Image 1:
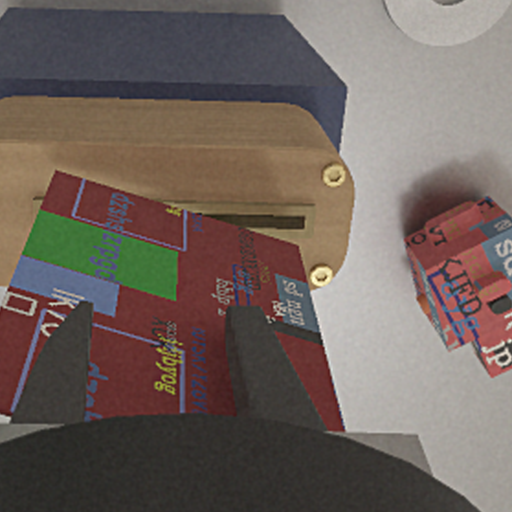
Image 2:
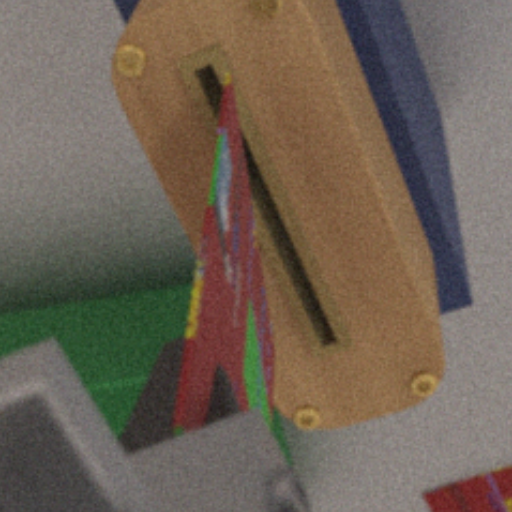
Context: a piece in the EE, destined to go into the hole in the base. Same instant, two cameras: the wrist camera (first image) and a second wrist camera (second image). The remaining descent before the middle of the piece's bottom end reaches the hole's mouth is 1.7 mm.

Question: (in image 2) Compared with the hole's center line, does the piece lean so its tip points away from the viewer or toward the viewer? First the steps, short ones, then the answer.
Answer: If it were straight, the piece would be seen about 27° from end-on
It's seen about 30° from end-on
Its rear end leans 30 - 27 = 3° away from the viewer, so its tip points toward the viewer
=> Toward
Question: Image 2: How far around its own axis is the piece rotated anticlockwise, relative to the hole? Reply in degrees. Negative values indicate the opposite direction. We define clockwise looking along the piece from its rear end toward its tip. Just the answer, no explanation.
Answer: -16
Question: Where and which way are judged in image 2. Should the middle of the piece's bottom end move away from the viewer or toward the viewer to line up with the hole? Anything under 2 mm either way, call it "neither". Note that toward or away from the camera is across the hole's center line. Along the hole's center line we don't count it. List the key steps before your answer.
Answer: Image 2: tip at (252, 223), hole at (270, 216)
Image 1: tip at (177, 209), hole at (173, 219)
Let g be the gap along the axis, d the offset away from image 2's camera, and s the offset to the right in image 2
s ≈ -2.9 mm
In image 2 it looks 1.7 mm out along the axis: 0.45 g + 0.89 d + 0.02 s = 1.7
In image 1 it looks -2.1 mm out along the axis: 0.37 g - 0.59 d + 0.72 s = -2.1
Solving: g = 1.7 mm, d = 1.1 mm
=> neither
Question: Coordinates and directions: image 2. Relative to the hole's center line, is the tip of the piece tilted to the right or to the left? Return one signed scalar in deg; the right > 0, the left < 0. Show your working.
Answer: Tip at (252, 223)
30 mm back along its center line: (244, 323)
If it were straight, that would be at (236, 316)
The difference has a component of 8.9 px to the right
At about 6.72 px/mm, that's 8.9 / 6.72 = 1.3 mm
Its rear end leans asin(1.3 / 30) = 2° that way, so its tip points to the left
=> -2
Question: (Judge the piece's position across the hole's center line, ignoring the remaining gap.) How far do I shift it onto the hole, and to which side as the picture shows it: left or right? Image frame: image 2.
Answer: 2.9 mm to the right
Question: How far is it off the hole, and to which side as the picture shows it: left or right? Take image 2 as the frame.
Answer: 2.9 mm to the left
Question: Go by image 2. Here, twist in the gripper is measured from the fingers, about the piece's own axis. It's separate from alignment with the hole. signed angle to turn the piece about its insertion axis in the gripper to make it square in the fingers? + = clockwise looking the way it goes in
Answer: -16°
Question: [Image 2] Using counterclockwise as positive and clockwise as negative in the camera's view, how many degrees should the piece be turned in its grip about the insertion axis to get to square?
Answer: +16°
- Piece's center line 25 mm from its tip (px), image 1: (175, 259)
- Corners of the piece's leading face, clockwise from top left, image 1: (61, 171), (292, 242), (290, 246), (60, 175)
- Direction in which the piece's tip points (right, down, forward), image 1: [0.07, -0.44, 0.90]
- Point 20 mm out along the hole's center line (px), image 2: (262, 273)
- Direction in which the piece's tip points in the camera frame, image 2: [0.08, -0.61, 0.79]
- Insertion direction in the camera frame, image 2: [0.12, -0.57, 0.81]
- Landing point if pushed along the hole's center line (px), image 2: (253, 219)
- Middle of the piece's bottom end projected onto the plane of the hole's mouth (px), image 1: (177, 206)
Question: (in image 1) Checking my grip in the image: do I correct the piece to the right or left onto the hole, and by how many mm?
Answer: Left, 1.0 mm
